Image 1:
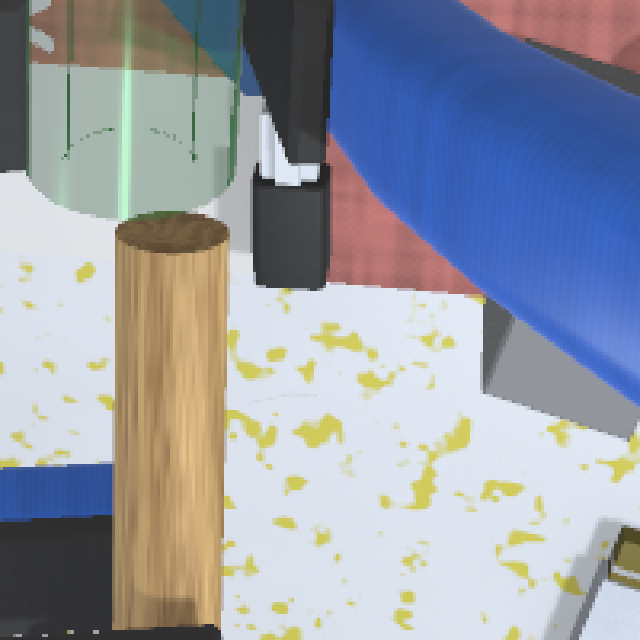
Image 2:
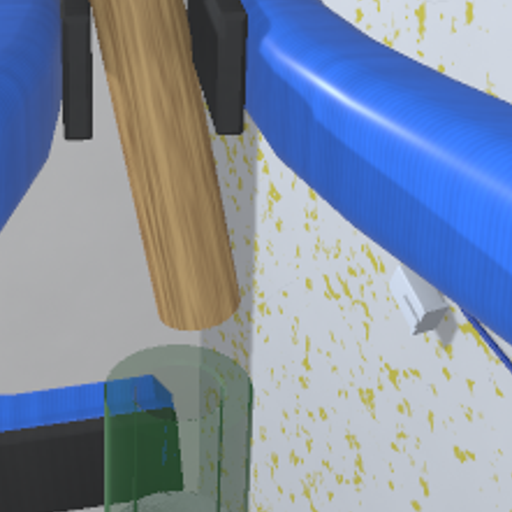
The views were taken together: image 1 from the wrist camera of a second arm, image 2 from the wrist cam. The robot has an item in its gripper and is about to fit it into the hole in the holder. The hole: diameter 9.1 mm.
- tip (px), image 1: (172, 231)
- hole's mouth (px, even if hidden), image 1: (130, 162)
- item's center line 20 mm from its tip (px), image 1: (169, 475)
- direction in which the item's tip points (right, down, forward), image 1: [0.02, -0.98, -0.20]
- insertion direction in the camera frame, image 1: [0.04, -0.92, -0.38]
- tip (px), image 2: (199, 304)
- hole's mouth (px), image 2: (178, 389)
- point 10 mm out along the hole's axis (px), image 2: (180, 303)
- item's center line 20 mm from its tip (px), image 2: (163, 130)
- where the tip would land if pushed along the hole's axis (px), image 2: (197, 366)
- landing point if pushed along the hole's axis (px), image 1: (175, 145)
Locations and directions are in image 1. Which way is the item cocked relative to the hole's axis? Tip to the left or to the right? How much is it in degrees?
1.0° left
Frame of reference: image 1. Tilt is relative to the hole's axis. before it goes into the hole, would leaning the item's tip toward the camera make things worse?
no
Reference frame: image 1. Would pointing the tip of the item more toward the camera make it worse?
No
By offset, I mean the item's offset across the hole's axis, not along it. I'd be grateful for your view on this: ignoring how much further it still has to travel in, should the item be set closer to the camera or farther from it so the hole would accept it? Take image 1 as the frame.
closer
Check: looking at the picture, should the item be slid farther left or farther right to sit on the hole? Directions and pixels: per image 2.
Farther left
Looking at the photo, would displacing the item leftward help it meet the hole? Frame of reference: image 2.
Yes
